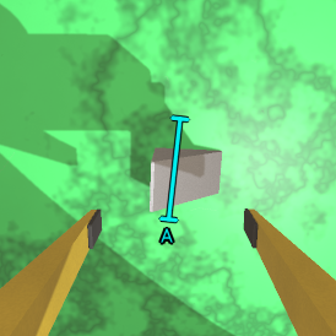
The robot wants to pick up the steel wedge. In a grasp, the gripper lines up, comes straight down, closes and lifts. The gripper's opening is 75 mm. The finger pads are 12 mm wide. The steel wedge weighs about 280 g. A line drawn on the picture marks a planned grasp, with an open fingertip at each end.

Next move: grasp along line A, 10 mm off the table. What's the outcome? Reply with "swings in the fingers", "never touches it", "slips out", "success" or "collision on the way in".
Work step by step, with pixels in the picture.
Open fingertips: (168, 219) and (180, 118)
Way in: clear.
The fingers overlap it by 26 mm from their tips.
Width at the pads: 31 mm
Once gripped, the pads press on it head-on.
Weight: about 280 g
Center of mass: (178, 175), 3 mm horizontally from the middle of where it's gripped
The pads can hold that.
Answer: success
